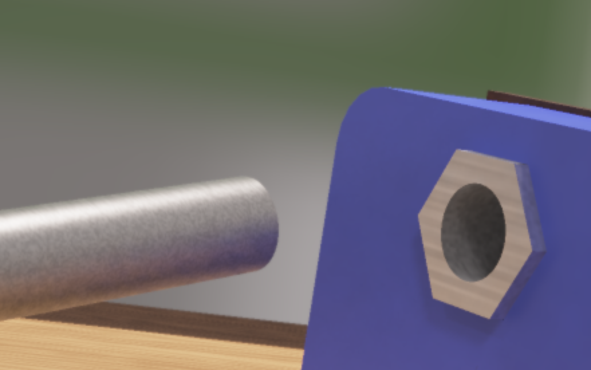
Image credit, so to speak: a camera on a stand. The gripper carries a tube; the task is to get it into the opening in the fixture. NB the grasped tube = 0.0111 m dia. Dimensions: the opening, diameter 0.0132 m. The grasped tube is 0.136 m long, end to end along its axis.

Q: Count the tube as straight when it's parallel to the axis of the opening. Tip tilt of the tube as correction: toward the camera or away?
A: As correction, the tip should be tilted 8° toward the camera.
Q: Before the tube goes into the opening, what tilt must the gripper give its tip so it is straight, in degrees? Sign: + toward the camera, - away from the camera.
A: +8°
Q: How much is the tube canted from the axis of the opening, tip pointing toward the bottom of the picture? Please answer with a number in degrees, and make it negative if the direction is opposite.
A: -10
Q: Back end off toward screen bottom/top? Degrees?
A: Toward screen bottom, 10°
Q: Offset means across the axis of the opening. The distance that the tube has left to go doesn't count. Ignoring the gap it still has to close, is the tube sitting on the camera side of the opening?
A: Yes
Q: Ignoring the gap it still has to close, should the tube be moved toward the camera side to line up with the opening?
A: No
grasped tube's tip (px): (246, 223)
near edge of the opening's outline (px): (505, 234)
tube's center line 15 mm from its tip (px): (143, 241)
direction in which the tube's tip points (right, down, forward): [0.71, -0.05, 0.70]
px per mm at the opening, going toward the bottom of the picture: 7.5
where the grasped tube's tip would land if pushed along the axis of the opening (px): (501, 239)
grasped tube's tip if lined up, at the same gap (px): (220, 216)
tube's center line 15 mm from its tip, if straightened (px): (133, 217)
